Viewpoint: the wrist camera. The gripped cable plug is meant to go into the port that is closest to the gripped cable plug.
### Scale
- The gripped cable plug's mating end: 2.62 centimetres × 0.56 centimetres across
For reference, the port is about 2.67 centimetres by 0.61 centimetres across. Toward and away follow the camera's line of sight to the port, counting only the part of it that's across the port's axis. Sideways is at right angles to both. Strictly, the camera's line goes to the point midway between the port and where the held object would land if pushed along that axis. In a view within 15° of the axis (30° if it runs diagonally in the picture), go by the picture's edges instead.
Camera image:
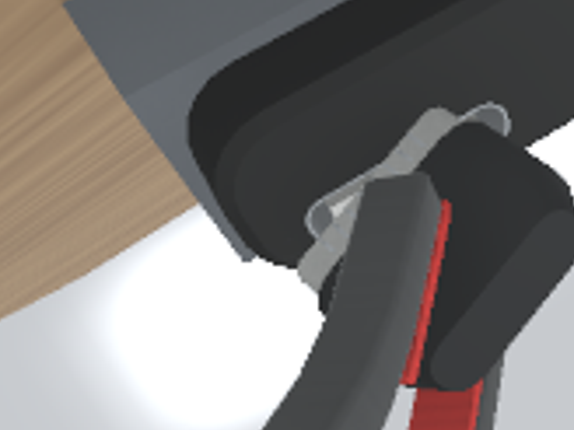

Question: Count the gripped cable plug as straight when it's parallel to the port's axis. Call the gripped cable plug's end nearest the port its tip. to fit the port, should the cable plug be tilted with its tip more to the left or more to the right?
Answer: right
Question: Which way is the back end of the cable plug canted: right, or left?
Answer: It's canted right.
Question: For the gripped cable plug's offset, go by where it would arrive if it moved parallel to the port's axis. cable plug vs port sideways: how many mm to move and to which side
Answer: 5.0 mm, right
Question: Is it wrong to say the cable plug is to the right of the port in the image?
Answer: Yes
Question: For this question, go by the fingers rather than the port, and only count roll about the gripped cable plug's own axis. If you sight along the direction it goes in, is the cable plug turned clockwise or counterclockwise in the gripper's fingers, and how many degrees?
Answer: Counterclockwise, 16 degrees
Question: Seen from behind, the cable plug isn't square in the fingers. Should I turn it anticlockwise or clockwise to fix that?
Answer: clockwise
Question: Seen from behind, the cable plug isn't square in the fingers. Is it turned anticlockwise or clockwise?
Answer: anticlockwise
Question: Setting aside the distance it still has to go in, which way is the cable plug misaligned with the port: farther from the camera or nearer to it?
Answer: Nearer
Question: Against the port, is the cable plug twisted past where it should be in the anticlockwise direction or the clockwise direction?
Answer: anticlockwise
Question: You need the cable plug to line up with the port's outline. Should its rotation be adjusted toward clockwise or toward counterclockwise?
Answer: It should be adjusted toward clockwise.
